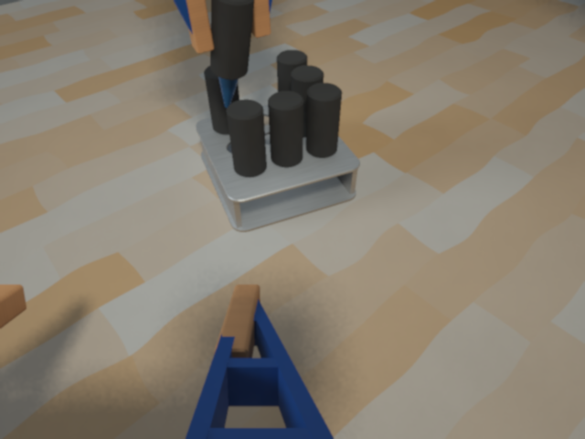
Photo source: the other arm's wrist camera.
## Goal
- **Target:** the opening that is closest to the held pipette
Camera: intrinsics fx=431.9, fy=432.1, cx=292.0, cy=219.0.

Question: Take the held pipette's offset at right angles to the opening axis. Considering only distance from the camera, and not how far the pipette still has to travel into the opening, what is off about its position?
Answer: It is too close to the camera

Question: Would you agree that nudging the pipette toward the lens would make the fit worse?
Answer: Yes

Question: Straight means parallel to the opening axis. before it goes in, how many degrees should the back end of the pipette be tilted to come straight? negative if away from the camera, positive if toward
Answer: -8°

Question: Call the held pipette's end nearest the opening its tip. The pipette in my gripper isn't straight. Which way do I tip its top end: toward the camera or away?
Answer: Away from the camera.

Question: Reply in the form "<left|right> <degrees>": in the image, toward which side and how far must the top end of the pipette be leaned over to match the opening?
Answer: left 8

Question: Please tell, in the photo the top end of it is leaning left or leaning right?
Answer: right

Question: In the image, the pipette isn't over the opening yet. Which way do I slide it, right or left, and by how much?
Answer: Right, 3.5 mm

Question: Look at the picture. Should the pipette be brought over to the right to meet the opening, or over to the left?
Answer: right

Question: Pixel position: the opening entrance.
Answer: (238, 146)

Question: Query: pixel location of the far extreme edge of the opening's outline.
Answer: (237, 139)

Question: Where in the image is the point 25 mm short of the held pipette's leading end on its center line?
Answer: (229, 63)

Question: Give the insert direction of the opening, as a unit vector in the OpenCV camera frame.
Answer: [0.00, 0.70, 0.71]

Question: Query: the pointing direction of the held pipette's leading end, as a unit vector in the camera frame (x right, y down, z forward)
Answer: [-0.16, 0.60, 0.78]

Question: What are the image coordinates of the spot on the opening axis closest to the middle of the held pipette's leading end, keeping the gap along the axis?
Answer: (233, 102)

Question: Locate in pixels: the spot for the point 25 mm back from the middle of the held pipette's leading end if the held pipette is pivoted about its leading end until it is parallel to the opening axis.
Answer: (221, 59)

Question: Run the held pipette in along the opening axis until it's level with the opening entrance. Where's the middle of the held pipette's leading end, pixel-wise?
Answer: (232, 151)
